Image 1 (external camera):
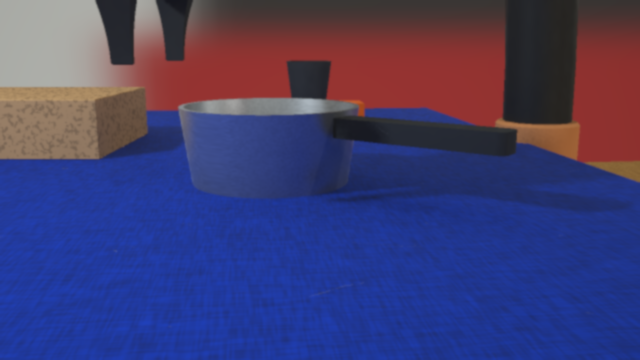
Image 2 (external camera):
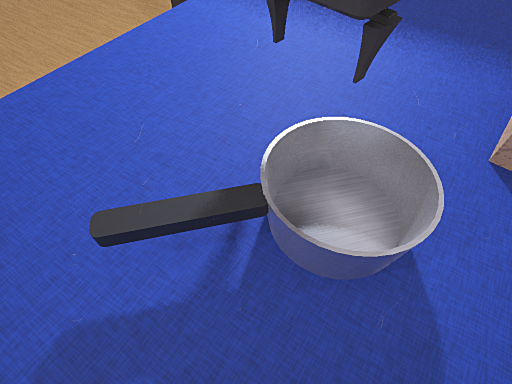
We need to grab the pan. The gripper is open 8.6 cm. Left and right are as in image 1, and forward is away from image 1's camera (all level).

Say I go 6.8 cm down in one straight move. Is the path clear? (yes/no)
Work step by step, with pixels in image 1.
Path of the gripper's tip: (151, 62) to (157, 169)
Height above the table: 9.2 cm to 2.5 cm
After 3.5 cm, a finger hits the pan at (186, 110).
Answer: no
